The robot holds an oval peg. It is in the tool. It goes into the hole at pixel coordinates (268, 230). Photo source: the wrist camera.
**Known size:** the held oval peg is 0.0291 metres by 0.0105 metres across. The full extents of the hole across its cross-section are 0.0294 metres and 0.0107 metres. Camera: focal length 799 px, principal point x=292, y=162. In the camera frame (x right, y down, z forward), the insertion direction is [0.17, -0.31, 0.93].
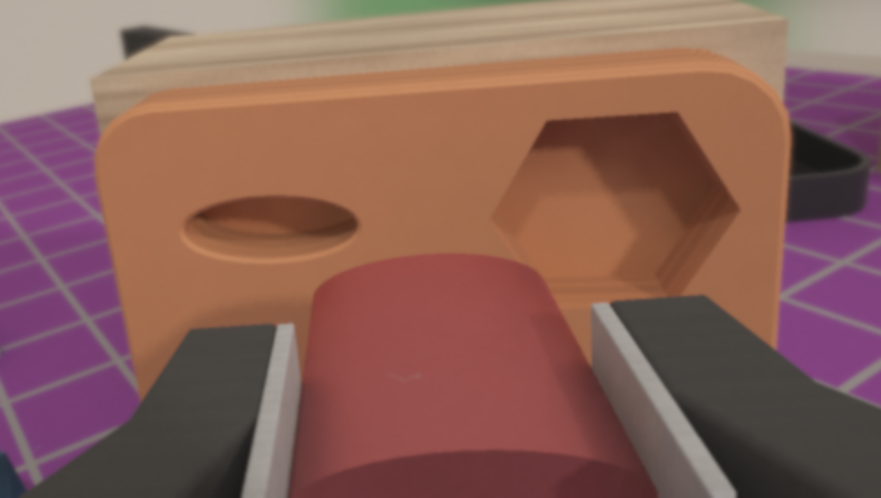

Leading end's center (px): x=427, y=292
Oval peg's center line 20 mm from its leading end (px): x=443, y=377
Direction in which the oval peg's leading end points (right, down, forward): [0.08, -0.28, 0.96]
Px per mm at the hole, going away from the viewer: 5.5
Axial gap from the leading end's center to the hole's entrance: 26 mm
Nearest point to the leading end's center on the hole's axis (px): x=228, y=306
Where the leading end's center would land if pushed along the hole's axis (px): x=429, y=215
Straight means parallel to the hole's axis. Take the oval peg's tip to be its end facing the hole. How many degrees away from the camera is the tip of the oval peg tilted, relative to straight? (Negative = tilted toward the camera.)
3.7°
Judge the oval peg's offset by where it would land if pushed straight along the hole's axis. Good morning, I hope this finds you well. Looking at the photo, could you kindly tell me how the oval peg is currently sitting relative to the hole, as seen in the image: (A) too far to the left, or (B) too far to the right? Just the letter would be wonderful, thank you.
B
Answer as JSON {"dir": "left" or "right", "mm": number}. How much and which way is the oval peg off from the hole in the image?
{"dir": "right", "mm": 24}
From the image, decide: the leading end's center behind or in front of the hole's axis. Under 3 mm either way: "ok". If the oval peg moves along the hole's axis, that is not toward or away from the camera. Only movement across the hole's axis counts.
In front
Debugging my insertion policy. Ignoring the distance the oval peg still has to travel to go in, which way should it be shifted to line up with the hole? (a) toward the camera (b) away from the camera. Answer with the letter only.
b
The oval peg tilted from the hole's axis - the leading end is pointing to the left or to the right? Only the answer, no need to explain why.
Left
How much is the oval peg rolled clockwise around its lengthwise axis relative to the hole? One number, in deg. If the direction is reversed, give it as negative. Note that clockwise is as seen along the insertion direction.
0.0
